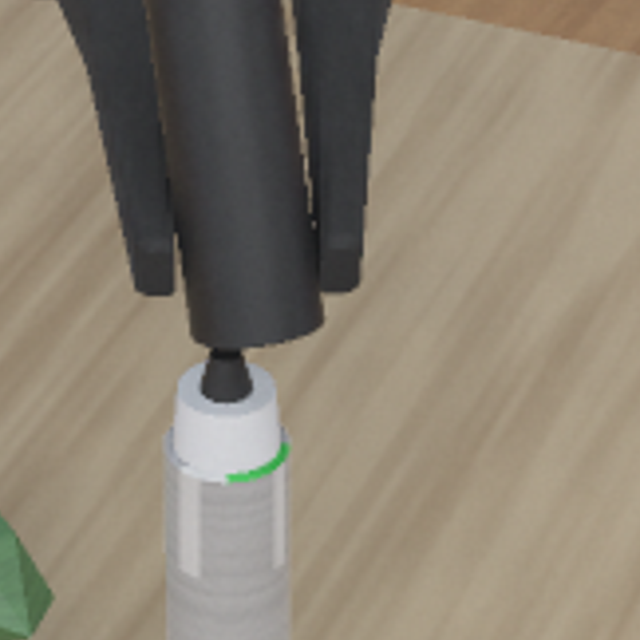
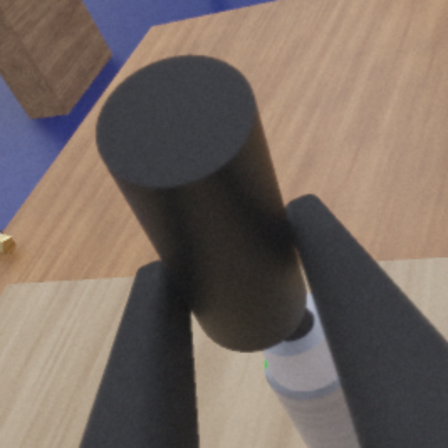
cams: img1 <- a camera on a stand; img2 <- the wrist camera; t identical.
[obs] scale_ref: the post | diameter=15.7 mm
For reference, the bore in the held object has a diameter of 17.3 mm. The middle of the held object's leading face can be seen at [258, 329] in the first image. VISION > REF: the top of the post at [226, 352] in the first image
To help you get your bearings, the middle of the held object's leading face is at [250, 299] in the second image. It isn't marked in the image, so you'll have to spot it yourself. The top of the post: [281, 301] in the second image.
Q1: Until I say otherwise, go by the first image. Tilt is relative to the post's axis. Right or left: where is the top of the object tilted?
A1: left
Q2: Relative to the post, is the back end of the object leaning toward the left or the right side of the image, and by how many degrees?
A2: Toward the left side, 7 degrees
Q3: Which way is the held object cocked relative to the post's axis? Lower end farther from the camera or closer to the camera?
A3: closer
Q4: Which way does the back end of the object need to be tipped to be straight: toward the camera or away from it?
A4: The back end needs to be tipped toward the camera.
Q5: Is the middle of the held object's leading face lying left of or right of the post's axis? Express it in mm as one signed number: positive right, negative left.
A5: 4.6
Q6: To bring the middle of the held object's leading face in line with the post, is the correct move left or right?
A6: left
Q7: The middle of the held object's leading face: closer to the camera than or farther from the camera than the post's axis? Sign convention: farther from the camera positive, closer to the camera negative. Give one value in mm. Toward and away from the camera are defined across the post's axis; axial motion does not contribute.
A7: 0.5
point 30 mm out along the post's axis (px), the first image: [224, 172]
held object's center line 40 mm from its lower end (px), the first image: [220, 55]
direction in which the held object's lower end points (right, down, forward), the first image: [0.14, 0.99, 0.09]
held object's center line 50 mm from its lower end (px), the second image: [175, 122]
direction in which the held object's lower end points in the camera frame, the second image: [0.26, 0.52, 0.82]
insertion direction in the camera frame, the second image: [0.42, 0.71, 0.56]
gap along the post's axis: 3.5 mm
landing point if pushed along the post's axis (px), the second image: [257, 312]
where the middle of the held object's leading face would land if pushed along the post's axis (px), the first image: [258, 350]
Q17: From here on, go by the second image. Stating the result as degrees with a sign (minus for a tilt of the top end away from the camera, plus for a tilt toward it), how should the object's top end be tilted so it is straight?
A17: -20°
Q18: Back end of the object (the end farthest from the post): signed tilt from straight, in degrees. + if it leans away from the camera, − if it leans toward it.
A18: -20°
